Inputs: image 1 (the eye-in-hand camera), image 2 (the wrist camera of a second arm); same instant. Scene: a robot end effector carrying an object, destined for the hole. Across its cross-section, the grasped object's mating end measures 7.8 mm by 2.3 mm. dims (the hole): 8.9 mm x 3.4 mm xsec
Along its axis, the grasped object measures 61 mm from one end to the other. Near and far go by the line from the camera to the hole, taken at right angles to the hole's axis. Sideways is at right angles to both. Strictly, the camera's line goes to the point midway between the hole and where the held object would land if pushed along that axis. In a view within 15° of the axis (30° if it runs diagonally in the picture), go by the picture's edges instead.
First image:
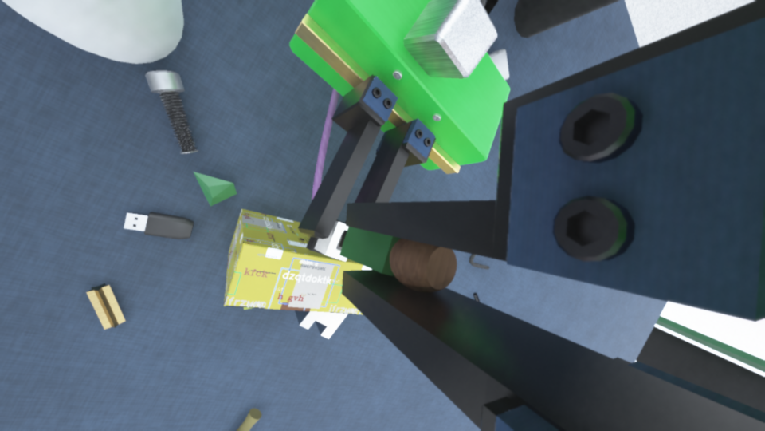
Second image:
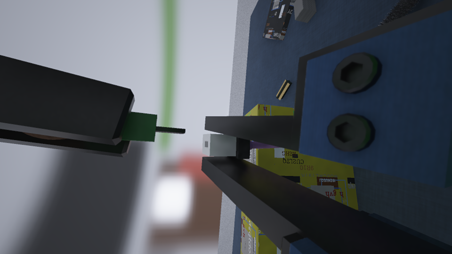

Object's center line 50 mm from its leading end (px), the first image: (414,259)
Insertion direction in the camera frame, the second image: [0.93, 0.06, 0.36]
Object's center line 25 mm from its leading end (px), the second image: (132,127)
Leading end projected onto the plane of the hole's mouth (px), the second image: (207,132)
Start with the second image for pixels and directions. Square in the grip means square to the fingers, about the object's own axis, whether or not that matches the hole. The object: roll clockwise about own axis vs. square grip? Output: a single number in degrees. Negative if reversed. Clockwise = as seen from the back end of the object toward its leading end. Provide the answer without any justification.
+16
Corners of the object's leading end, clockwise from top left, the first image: (344,229), (348,231), (343,247), (338,246)
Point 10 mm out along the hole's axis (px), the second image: (188,144)
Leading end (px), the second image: (184,131)
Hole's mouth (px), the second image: (205,144)
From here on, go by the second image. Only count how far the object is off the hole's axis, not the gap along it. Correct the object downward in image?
Yes
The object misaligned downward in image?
No
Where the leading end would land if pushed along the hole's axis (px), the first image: (332,234)
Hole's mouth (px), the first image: (342,241)
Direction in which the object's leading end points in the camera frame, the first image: [-0.54, -0.05, 0.84]
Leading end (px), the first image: (343,238)
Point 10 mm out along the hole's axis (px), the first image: (351,245)
